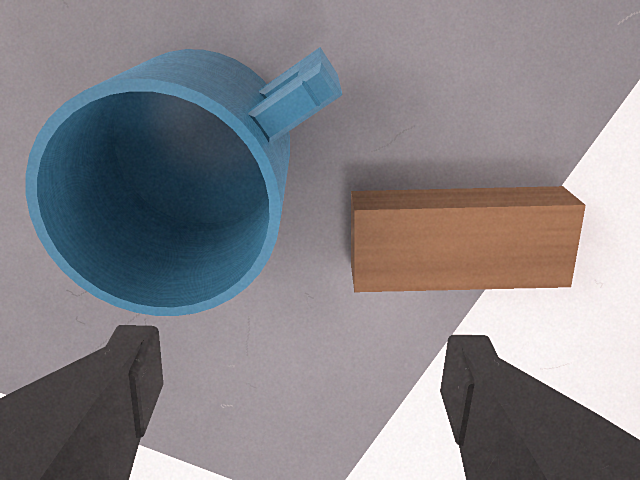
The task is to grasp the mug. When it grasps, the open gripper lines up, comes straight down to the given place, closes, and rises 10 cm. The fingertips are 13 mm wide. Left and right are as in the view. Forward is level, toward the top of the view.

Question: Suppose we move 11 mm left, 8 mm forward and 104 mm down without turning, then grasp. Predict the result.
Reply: It's held firmly, and lifts cleanly.

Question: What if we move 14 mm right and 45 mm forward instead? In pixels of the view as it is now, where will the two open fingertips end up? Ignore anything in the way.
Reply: [212, 151] and [542, 162]

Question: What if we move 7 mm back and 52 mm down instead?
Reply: [206, 274] and [406, 280]

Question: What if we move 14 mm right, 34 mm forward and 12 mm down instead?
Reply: [224, 190] and [510, 199]
